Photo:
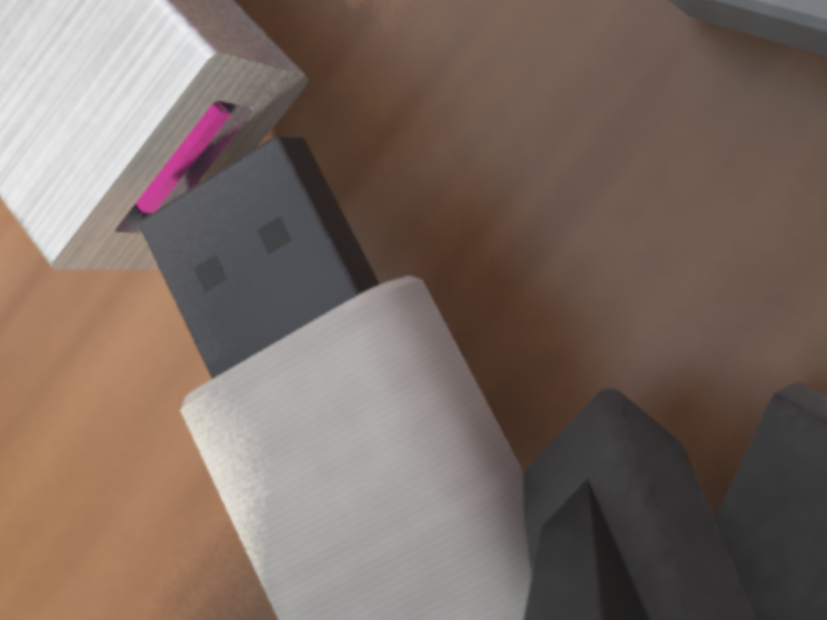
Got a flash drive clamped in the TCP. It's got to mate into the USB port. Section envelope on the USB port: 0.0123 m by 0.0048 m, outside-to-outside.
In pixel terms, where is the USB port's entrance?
(185, 169)

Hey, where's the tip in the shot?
(220, 178)

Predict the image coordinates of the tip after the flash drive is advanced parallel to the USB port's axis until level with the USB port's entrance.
(188, 141)

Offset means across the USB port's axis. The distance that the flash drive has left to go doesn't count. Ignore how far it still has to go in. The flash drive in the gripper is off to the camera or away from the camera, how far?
To the camera, 2.7 mm.

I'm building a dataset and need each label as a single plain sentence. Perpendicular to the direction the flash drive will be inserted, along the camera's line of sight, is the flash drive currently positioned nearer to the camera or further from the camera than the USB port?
It is positioned nearer to the camera.

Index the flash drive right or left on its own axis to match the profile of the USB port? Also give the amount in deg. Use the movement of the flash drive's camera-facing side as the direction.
4° left

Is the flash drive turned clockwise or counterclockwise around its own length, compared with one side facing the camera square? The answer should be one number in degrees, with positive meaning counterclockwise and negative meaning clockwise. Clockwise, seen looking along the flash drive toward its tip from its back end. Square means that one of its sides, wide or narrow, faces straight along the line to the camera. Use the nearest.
25

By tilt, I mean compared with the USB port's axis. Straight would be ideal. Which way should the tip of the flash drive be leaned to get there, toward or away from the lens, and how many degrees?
Away from the lens, 16°

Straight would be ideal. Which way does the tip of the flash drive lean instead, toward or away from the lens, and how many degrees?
Toward the lens, 16°

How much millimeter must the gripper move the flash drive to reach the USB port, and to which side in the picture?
1.5 mm to the left

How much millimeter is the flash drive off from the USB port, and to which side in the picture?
1.5 mm to the right

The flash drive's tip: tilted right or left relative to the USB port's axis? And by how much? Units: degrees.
14° right

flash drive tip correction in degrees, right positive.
-14
